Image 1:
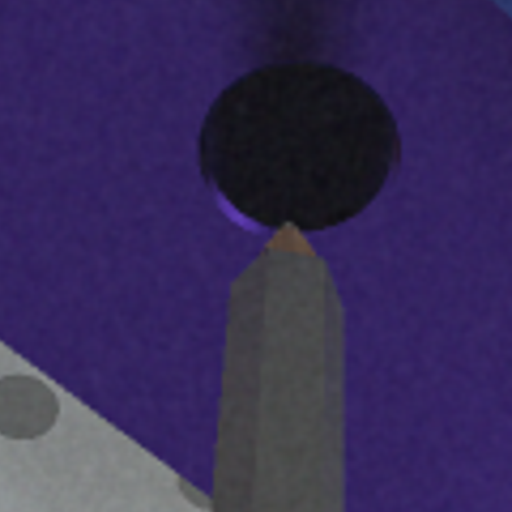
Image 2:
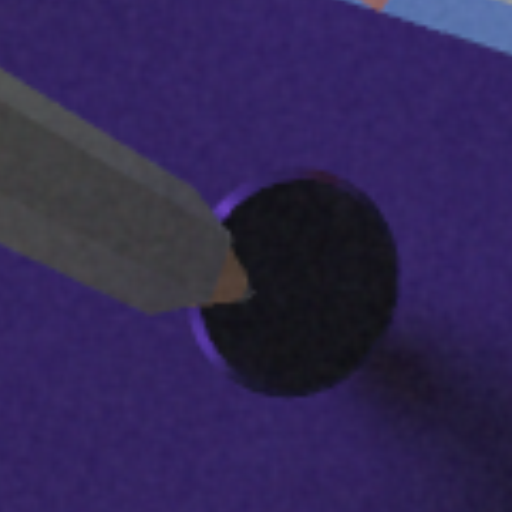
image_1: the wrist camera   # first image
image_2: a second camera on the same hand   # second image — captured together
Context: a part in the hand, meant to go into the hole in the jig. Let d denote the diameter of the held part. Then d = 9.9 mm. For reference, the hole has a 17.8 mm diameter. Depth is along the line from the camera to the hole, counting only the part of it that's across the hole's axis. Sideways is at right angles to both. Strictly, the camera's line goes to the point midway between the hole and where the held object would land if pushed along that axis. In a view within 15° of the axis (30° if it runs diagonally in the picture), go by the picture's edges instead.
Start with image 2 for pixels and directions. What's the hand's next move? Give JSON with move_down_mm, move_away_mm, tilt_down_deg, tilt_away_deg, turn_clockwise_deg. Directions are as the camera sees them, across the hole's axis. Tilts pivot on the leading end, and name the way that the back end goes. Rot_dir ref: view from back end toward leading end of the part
{"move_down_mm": -2.4, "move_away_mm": 1.7, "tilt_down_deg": 0, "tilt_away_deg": -1, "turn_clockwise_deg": 0}
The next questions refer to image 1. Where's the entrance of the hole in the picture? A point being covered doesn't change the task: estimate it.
[299, 152]
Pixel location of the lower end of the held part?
[289, 225]
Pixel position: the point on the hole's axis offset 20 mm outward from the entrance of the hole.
[296, 251]
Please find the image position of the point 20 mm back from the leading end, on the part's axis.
[285, 332]
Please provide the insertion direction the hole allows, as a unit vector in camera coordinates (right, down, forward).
[0.02, -0.40, 0.91]
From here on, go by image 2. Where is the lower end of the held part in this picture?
[247, 293]
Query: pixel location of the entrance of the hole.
[291, 282]
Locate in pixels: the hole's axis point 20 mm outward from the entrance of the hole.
[188, 225]
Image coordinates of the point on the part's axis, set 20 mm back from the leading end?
[132, 230]
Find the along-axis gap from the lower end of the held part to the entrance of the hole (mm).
9.6 mm
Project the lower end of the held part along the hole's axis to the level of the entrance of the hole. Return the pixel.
[294, 317]
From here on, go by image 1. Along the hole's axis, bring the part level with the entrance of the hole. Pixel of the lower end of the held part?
[291, 179]
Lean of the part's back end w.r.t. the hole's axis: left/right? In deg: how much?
0 degrees
